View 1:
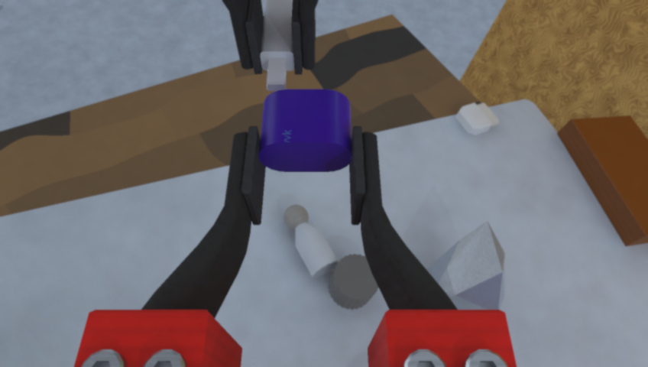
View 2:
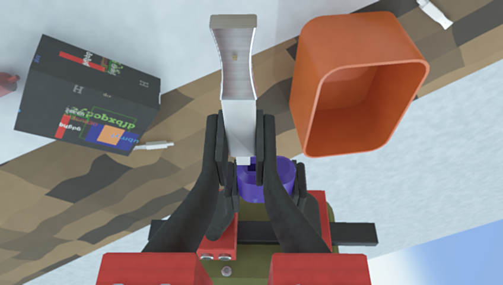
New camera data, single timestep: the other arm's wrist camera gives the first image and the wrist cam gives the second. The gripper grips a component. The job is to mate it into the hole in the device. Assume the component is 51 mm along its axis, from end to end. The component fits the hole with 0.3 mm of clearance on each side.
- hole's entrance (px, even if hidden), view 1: (290, 98)
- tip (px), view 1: (275, 87)
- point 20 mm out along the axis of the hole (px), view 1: (293, 38)
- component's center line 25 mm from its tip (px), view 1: (280, 15)
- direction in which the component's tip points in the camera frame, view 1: [0.01, 0.87, -0.50]
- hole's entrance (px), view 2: (254, 167)
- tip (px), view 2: (243, 162)
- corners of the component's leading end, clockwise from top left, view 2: (237, 159), (250, 158), (250, 165), (236, 165)
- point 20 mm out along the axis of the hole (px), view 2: (254, 130)
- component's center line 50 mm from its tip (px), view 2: (233, 26)
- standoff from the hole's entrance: 3.3 mm
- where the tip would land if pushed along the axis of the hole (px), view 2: (243, 167)
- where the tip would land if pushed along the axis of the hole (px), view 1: (275, 98)
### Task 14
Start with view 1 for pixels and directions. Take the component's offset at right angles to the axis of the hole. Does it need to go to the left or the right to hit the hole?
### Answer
right
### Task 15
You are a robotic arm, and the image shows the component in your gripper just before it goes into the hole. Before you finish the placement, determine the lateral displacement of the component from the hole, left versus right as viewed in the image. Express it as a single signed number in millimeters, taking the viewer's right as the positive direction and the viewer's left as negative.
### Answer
-3.5 mm
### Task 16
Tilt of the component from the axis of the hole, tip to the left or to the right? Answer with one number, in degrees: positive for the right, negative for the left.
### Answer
1
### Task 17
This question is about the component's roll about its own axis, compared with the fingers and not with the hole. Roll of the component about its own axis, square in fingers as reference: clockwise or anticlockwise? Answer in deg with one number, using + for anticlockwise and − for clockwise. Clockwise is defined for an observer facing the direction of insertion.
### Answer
0
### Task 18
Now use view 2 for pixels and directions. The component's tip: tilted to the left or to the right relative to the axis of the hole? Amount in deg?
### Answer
0°
